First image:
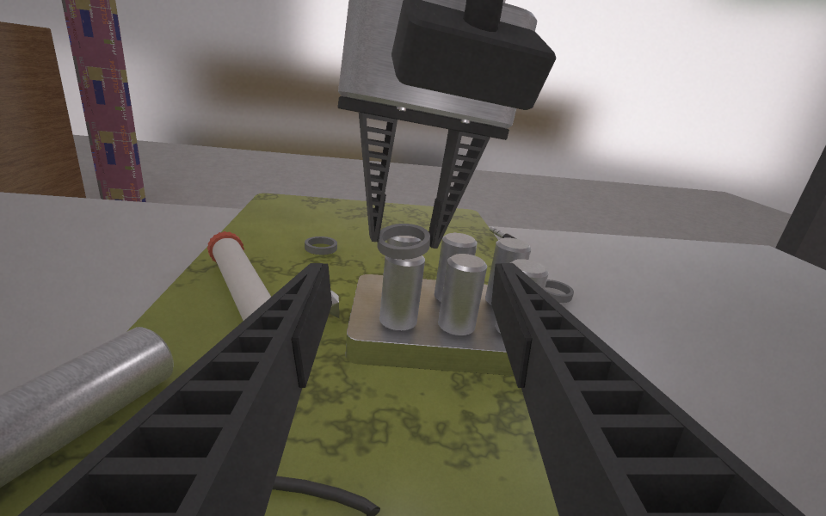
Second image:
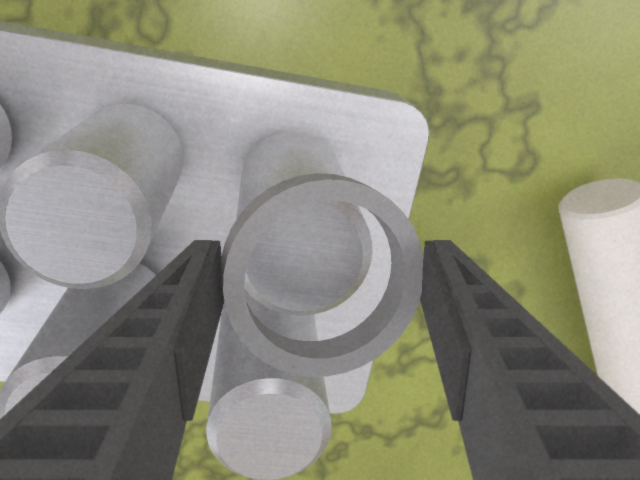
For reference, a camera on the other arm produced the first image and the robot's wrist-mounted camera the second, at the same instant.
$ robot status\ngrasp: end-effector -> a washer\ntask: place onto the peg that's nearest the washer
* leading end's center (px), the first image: (403, 245)
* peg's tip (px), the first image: (405, 254)
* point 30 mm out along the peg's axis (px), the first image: (410, 206)
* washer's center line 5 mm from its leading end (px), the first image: (403, 238)
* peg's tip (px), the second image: (303, 258)
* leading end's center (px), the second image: (317, 269)
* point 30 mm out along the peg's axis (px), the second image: (318, 354)
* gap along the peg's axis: 6.1 mm
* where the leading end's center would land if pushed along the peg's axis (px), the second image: (314, 254)
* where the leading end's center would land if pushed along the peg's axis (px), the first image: (402, 255)
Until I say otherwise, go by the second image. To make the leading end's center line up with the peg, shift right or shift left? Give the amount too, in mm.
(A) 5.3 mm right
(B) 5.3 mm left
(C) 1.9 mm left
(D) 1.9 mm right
C
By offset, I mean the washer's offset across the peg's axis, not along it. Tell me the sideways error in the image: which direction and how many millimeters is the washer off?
Right, 1.9 mm
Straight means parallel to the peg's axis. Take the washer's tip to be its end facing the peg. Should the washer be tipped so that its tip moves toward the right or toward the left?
Its tip should move toward the right.
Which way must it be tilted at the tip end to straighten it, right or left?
right
